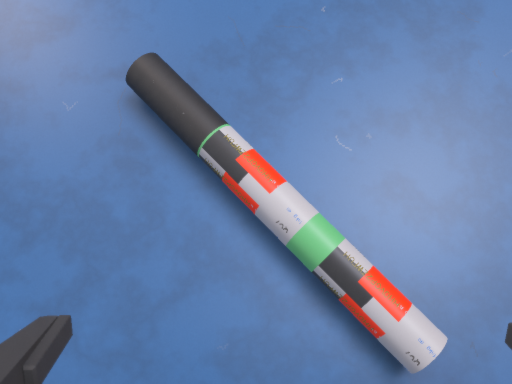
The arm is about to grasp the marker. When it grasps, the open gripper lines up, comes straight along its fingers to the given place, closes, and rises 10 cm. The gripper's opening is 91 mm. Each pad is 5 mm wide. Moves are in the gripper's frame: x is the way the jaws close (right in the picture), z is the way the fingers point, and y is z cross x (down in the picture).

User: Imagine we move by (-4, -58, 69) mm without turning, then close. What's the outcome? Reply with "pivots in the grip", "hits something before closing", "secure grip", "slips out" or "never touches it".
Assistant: never touches it

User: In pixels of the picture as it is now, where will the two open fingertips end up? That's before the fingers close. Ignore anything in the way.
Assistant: (124, 40) and (411, 49)

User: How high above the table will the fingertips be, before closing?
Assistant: 37 mm
